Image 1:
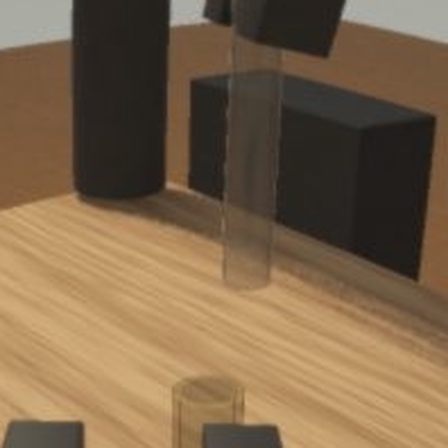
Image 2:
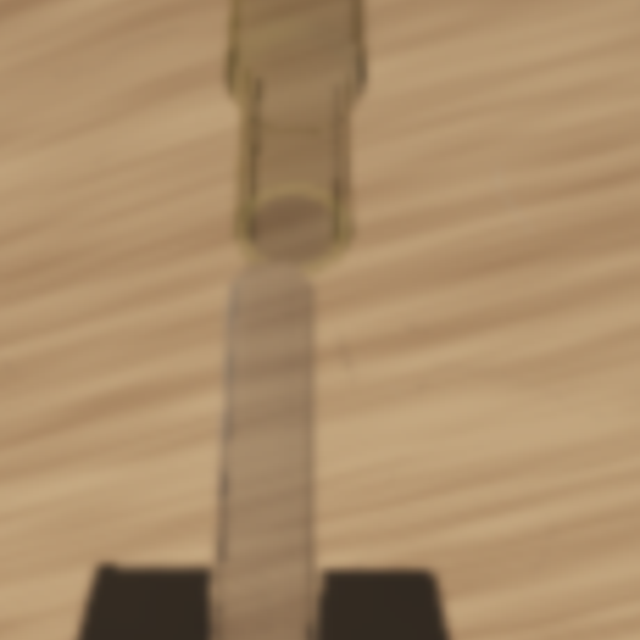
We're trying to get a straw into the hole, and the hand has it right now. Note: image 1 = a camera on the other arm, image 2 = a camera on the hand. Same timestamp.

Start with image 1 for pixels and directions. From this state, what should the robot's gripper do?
Shift the straw 0.0062 m to the left and 0.0047 m nearer to the camera. Then guide it straight in.
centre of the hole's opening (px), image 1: (208, 391)
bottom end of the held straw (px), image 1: (245, 281)
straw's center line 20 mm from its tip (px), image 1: (250, 179)
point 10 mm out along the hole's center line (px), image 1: (209, 344)
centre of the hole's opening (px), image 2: (293, 231)
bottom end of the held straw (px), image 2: (270, 294)
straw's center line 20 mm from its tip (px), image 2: (267, 424)
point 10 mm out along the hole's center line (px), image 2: (292, 284)
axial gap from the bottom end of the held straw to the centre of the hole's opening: 0.0209 m
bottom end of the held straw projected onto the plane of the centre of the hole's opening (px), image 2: (274, 179)
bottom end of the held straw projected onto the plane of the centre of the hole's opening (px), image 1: (241, 381)

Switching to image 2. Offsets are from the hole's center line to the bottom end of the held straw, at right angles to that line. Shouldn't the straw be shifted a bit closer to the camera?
No

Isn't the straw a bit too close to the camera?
Yes
